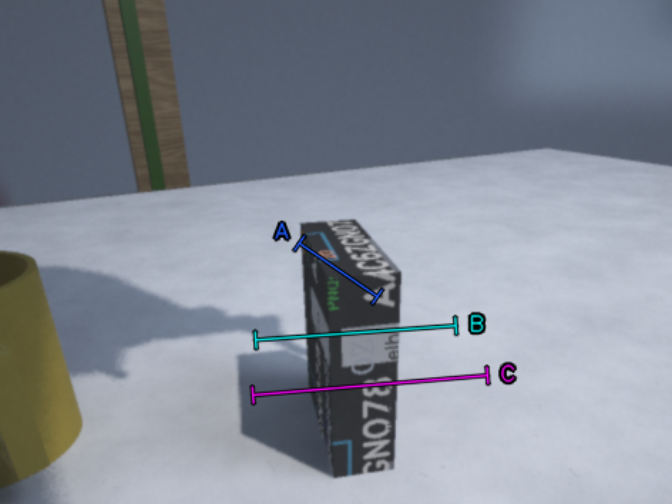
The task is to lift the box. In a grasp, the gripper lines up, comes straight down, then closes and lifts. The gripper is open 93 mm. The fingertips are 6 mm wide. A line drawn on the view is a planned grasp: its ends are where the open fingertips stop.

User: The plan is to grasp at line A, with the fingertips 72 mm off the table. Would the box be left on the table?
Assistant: Yes.
